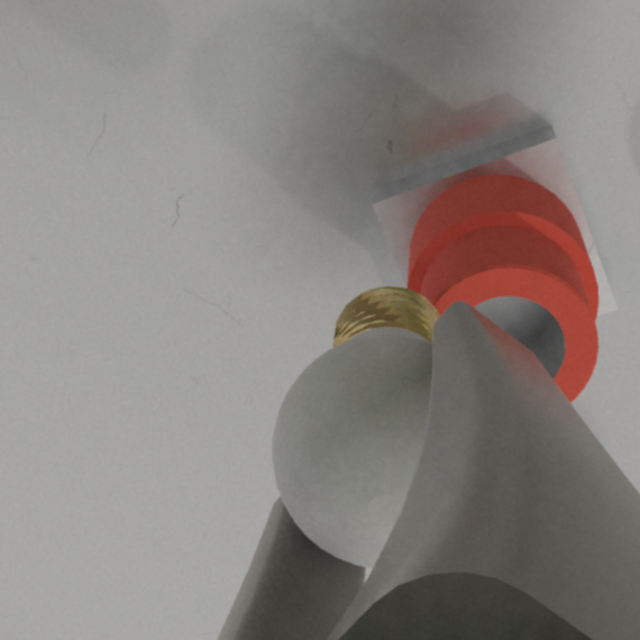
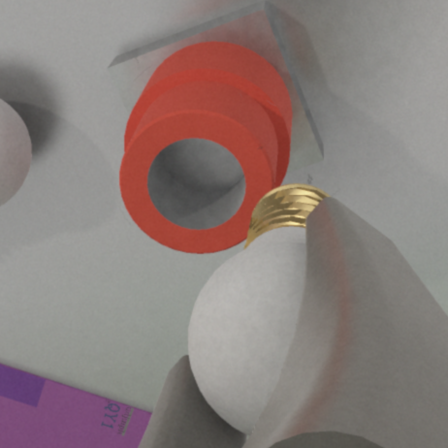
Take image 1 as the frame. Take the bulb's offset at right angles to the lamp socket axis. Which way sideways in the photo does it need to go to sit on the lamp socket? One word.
right
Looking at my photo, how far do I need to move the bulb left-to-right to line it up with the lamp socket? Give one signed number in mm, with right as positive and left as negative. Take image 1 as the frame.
+15 mm
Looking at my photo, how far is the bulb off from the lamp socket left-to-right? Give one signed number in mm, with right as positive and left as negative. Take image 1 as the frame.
-15 mm
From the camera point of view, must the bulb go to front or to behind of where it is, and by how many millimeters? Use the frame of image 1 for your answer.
To behind, 4 mm
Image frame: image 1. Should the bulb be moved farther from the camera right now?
Yes
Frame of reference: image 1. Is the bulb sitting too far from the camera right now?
No
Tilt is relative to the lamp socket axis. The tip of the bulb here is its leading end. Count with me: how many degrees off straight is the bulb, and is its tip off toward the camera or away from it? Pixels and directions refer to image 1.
2 degrees, away from the camera.
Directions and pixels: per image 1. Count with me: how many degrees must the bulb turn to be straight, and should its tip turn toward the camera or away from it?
2 degrees, toward the camera.
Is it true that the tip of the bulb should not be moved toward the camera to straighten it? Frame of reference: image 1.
No
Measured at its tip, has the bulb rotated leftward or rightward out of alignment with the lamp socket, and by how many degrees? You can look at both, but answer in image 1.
Leftward, 2°
